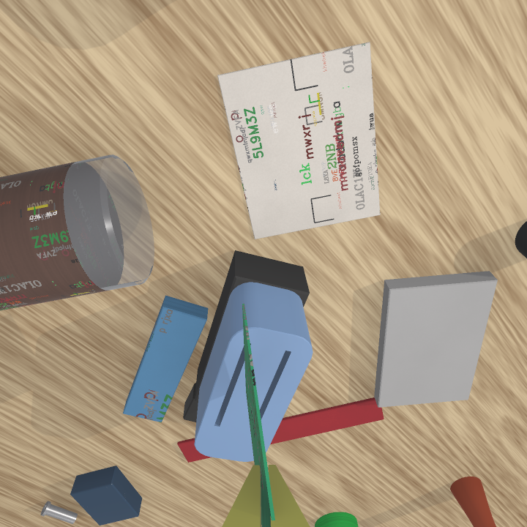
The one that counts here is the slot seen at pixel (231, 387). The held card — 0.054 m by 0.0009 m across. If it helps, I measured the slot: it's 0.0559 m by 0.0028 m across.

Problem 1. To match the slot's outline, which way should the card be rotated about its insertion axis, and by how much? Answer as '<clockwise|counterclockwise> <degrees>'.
clockwise 18
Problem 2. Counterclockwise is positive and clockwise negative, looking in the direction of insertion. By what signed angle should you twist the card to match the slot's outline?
-18°
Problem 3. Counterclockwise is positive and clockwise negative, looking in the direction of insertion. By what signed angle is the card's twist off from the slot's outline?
+18°
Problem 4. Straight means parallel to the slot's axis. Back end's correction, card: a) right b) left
b
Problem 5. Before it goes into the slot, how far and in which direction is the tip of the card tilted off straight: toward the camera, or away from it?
4° toward the camera
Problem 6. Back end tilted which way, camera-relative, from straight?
Away from the camera.
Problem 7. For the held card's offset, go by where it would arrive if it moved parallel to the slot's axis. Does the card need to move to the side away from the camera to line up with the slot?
Yes
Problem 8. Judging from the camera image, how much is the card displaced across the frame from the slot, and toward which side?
6.2 mm toward the right
